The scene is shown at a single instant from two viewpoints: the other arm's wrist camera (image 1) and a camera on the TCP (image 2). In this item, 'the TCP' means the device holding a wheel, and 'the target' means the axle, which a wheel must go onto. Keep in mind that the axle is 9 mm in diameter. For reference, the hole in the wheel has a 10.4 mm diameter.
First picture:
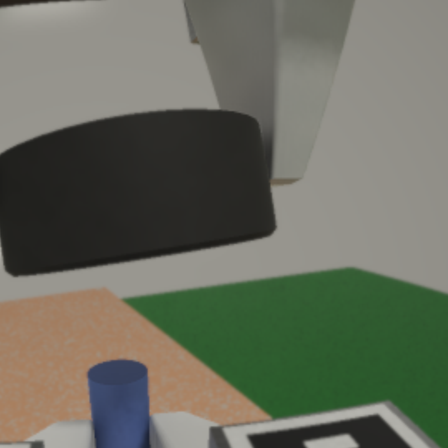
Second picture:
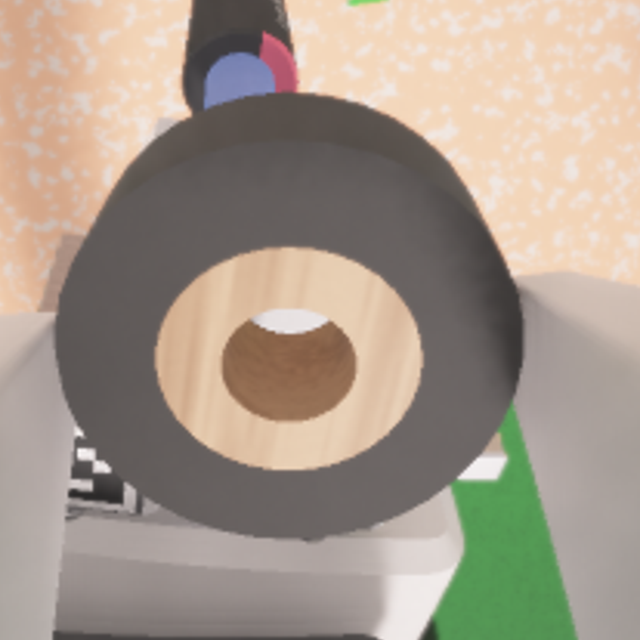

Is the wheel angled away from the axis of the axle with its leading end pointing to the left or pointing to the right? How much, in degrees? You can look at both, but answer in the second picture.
3 deg right

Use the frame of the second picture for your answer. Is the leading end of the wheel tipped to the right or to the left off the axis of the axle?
Right

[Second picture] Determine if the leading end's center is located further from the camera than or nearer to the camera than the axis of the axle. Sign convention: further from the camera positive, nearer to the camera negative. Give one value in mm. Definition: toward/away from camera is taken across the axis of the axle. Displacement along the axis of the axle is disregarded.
2.4

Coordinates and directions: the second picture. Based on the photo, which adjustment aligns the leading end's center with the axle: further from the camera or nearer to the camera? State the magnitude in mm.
2.4 mm nearer

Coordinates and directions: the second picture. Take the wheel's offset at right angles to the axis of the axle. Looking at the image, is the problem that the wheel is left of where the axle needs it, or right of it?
It's right of it.

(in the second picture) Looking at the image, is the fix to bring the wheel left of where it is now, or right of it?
The fix is to bring it left.

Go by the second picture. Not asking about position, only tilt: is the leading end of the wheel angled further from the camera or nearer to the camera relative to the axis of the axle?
Further

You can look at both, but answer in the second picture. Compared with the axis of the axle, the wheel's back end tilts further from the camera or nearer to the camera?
Nearer
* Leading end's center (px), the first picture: [141, 252]
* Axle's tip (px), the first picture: [117, 371]
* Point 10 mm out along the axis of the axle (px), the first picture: [112, 306]
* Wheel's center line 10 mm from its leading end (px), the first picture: [128, 178]
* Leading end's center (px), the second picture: [289, 284]
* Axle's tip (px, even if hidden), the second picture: [242, 170]
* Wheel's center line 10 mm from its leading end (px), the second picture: [289, 340]
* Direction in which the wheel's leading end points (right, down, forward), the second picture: [0.05, -0.26, 0.96]
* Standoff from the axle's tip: 17.7 mm
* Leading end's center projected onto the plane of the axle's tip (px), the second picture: [280, 187]
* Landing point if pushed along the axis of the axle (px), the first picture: [147, 373]

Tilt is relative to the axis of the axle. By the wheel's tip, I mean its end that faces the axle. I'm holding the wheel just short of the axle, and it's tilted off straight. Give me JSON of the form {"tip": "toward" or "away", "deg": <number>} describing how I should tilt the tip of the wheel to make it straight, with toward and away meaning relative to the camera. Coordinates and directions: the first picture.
{"tip": "away", "deg": 8}
